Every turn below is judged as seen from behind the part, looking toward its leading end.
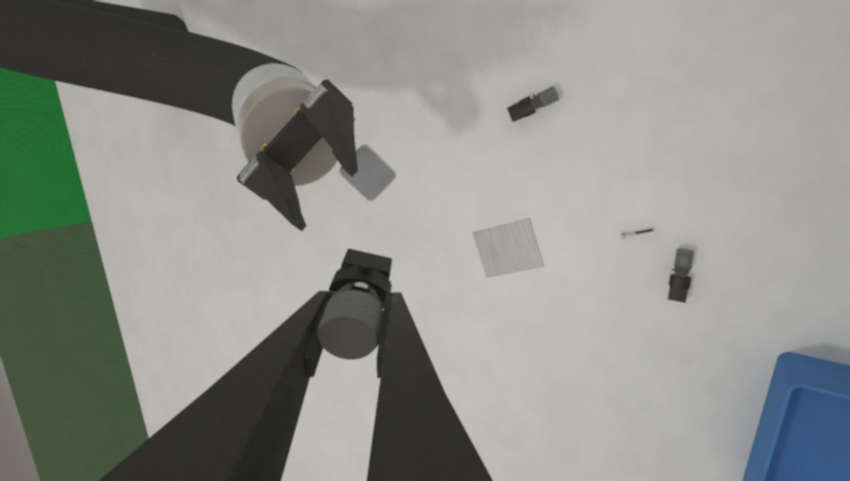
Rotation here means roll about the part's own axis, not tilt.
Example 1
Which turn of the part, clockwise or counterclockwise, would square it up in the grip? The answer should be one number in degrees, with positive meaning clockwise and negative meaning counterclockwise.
-13
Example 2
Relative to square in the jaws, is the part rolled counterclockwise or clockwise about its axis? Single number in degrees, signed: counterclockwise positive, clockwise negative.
-13
